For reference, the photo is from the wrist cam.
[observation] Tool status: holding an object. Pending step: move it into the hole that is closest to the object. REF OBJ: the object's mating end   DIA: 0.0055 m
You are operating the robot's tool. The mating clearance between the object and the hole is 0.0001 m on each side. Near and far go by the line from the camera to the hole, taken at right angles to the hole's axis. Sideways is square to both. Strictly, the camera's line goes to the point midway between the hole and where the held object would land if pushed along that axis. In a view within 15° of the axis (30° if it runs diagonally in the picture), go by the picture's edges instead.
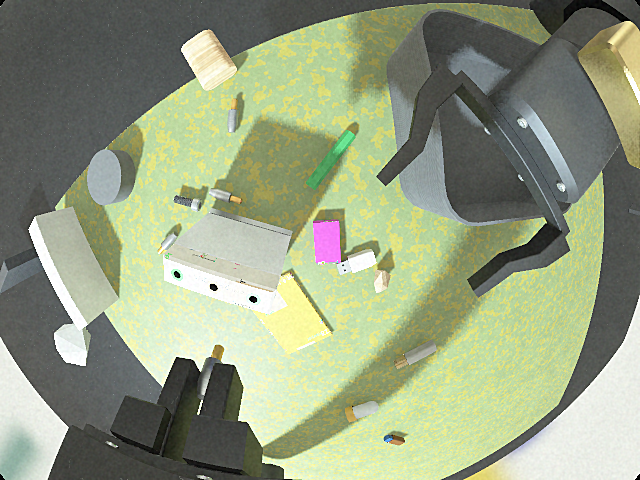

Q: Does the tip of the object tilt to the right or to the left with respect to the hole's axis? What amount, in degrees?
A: Left, 2.3 deg
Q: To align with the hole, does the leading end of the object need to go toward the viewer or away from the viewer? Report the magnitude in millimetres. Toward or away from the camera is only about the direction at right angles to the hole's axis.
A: Toward, 4 mm
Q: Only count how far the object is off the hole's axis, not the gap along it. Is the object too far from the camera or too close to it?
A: Too far from the camera, by 4 mm.
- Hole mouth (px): (253, 299)
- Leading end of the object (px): (219, 346)
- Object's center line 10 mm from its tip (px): (214, 361)
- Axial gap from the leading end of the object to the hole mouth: 41 mm
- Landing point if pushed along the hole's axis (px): (239, 298)
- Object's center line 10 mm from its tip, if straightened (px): (214, 361)
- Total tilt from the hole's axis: 2.4 deg
